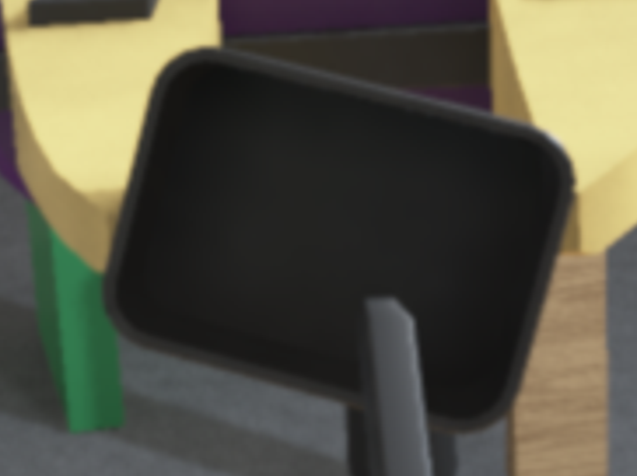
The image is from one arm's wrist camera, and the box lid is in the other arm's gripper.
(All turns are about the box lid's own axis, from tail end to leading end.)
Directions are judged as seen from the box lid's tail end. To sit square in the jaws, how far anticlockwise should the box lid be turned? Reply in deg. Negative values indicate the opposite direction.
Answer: -17

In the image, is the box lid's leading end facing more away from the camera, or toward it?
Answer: toward
